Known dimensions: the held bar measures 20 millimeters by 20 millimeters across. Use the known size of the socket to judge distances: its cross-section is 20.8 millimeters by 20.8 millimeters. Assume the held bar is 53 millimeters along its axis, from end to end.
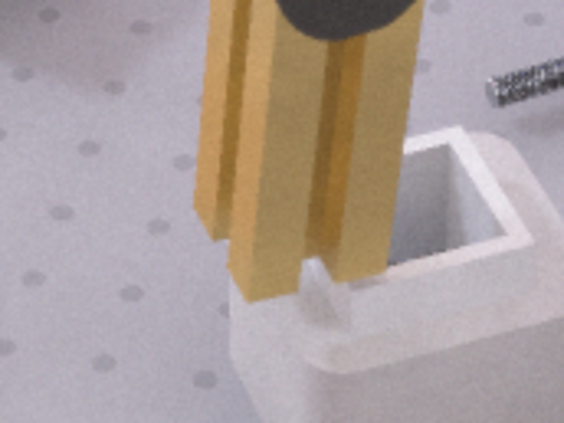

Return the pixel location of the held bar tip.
[288, 239]
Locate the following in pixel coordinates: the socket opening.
[407, 206]
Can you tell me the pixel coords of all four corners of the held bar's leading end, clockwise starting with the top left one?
[192, 206], [328, 177], [385, 273], [246, 303]
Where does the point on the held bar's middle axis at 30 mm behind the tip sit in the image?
[308, 66]
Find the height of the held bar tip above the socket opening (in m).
0.0026 m
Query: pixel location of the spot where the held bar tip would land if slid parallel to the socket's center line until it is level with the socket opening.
[288, 254]
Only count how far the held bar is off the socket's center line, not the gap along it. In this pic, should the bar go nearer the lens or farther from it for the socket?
Farther
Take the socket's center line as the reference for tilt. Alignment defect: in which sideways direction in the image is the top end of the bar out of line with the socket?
Right
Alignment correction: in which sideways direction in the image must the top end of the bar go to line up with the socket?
Left
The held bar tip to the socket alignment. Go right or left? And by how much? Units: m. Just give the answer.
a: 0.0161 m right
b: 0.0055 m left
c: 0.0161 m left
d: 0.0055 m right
a
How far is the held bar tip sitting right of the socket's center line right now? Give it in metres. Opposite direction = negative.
-0.0161
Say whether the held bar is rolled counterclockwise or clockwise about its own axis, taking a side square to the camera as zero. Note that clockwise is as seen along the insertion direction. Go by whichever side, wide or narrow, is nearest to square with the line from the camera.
Counterclockwise
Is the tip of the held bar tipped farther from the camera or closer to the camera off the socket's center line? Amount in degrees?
Farther, 0.4°
